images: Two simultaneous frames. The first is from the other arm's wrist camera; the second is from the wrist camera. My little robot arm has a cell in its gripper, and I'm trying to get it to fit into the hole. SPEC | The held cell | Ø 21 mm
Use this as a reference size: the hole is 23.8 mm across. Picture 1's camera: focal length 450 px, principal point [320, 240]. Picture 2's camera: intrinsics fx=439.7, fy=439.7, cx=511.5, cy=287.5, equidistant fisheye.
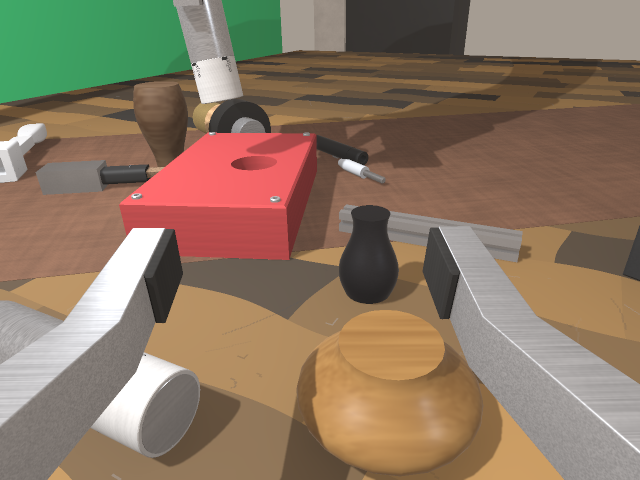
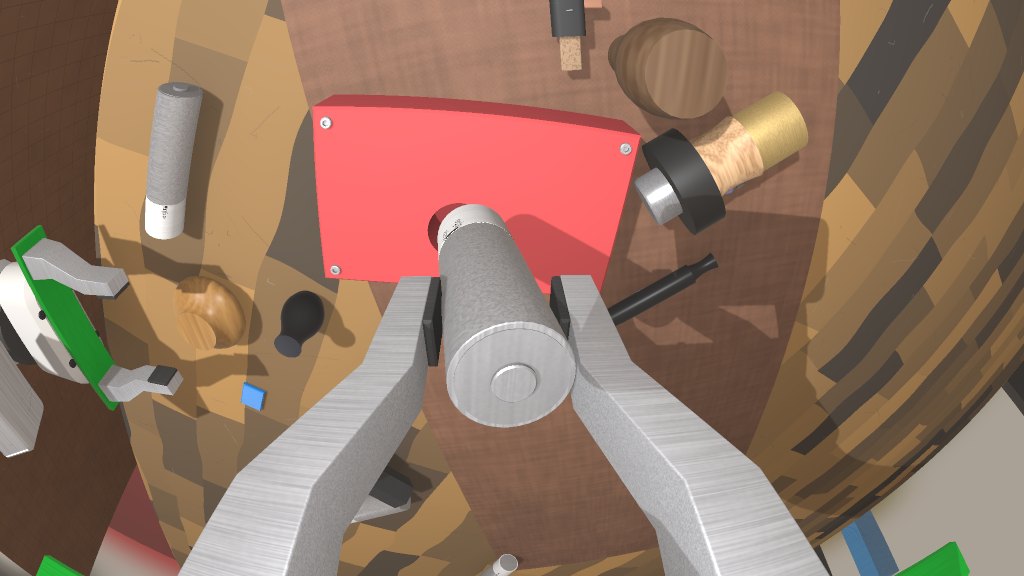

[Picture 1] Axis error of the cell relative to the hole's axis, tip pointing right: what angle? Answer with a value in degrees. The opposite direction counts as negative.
8
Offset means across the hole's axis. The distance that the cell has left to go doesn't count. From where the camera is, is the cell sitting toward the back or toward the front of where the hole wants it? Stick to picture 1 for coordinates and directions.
back
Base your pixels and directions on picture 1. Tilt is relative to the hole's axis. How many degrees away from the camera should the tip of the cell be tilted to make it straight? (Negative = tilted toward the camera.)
8°
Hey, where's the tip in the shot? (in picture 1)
[222, 100]
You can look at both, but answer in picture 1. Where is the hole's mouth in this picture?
[254, 162]
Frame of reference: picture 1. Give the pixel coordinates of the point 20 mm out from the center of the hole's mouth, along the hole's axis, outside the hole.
[250, 123]
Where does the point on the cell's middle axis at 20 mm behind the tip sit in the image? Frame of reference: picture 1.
[212, 57]
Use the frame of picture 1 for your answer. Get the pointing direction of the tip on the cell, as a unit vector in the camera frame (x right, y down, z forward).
[0.18, 0.92, 0.35]
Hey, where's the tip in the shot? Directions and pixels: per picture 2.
[472, 237]
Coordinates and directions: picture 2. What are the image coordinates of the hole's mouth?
[459, 232]
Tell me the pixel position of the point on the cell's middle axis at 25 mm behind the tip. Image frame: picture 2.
[481, 269]
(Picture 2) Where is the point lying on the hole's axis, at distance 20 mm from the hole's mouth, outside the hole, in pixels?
[456, 259]
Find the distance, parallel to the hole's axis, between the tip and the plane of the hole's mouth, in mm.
30.5 mm
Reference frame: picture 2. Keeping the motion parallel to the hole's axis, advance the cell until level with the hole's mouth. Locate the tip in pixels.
[474, 198]
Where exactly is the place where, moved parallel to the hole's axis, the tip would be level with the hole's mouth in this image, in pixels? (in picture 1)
[229, 159]
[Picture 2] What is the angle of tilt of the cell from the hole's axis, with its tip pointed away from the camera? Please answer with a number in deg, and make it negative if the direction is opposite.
10
